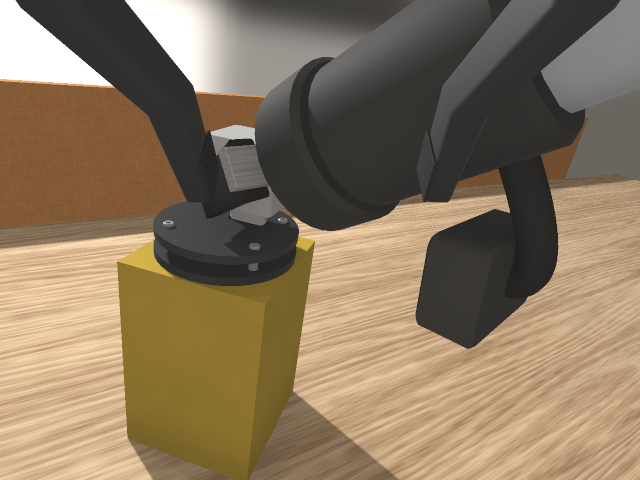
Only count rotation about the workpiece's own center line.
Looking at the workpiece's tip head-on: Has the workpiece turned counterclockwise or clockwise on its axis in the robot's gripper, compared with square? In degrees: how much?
Clockwise, 27.6°
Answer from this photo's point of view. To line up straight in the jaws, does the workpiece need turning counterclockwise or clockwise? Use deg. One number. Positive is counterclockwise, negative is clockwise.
-27.6
